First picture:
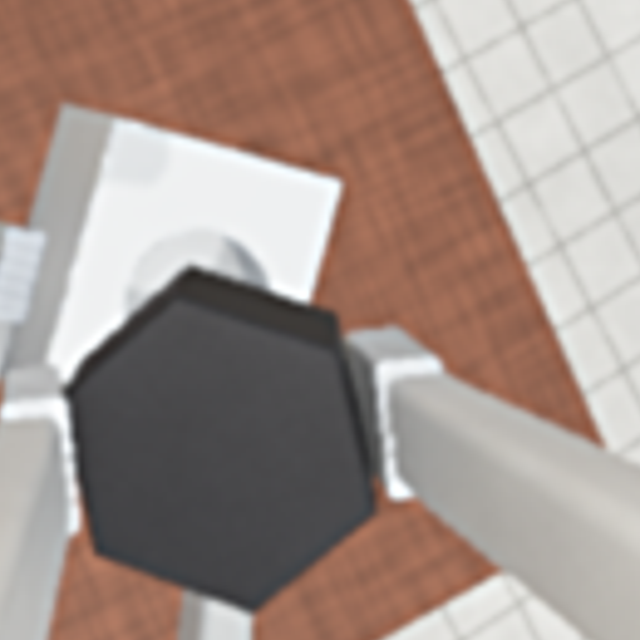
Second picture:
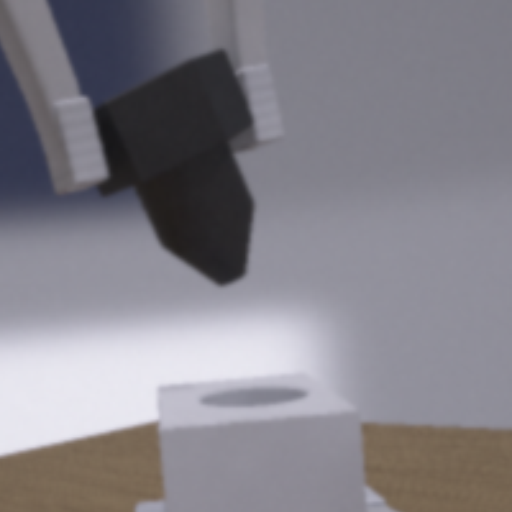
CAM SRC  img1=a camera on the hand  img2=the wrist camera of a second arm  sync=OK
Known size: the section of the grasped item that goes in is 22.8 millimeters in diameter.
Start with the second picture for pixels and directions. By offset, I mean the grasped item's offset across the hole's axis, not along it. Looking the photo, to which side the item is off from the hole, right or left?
Left

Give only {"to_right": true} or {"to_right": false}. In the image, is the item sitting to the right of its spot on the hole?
{"to_right": false}

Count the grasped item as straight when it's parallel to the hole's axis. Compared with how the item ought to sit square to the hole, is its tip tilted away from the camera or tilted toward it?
Away from the camera

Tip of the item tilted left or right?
Right
